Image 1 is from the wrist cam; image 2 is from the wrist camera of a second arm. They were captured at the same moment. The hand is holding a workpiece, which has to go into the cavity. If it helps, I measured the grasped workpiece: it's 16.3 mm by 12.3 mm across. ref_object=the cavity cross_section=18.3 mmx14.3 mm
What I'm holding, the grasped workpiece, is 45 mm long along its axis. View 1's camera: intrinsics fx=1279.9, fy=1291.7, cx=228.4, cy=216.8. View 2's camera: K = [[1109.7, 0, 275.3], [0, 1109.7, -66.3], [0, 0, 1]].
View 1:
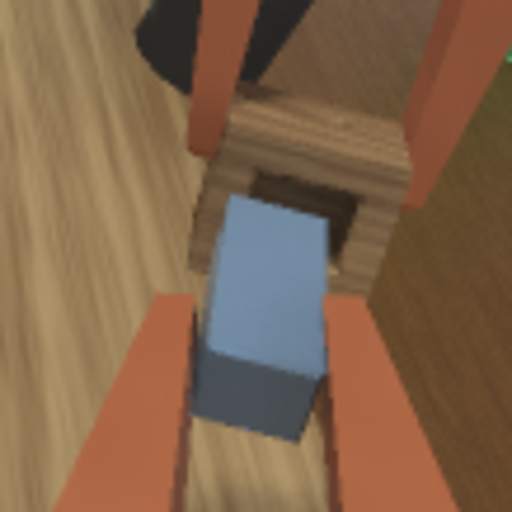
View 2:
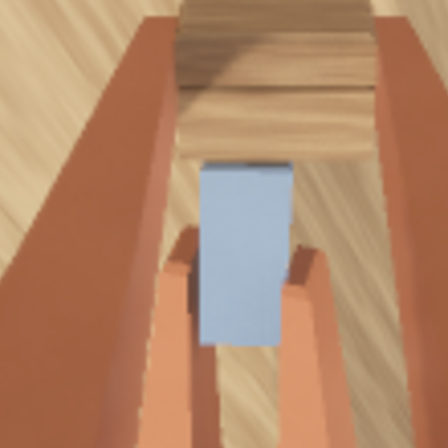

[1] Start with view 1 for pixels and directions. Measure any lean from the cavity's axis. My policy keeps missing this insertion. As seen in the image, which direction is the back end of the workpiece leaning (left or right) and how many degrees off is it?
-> Left, 3 degrees

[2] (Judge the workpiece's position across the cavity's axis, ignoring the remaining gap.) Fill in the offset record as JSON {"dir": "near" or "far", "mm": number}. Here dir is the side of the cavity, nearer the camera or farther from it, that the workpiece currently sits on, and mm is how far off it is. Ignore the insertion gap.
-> {"dir": "near", "mm": 1}

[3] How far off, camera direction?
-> 1 mm too close to the camera.

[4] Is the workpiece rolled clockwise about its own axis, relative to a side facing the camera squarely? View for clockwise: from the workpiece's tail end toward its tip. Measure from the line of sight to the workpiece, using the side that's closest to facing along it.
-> yes

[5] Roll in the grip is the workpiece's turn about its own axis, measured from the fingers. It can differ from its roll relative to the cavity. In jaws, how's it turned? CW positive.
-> +15°

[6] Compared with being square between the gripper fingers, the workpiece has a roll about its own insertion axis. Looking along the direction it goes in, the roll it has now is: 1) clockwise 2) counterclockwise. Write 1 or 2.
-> 1

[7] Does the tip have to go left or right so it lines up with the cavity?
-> right

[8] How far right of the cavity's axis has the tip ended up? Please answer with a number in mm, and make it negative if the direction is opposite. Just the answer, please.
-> -5

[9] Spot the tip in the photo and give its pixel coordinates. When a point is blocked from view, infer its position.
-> (268, 236)

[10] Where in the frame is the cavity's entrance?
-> (297, 222)

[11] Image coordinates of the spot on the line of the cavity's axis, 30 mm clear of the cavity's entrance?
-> (301, 312)

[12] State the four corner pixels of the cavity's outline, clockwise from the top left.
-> (257, 172), (361, 199), (336, 271), (234, 245)

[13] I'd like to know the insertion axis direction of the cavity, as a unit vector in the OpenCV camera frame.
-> [0.03, -0.44, 0.90]

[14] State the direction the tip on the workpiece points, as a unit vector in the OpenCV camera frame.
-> [0.07, -0.47, 0.88]

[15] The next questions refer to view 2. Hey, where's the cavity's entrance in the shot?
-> (275, 112)

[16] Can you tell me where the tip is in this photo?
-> (247, 146)

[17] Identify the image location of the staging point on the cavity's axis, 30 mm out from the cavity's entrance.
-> (275, 243)

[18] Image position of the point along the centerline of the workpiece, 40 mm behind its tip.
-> (243, 306)

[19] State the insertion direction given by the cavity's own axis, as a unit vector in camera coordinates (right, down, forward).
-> [0.00, -0.90, -0.44]

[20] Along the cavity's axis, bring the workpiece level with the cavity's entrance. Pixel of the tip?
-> (247, 111)

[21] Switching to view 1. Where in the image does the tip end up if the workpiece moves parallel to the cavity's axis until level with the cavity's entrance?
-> (268, 216)

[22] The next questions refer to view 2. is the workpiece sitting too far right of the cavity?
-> no

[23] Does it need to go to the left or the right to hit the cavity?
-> right
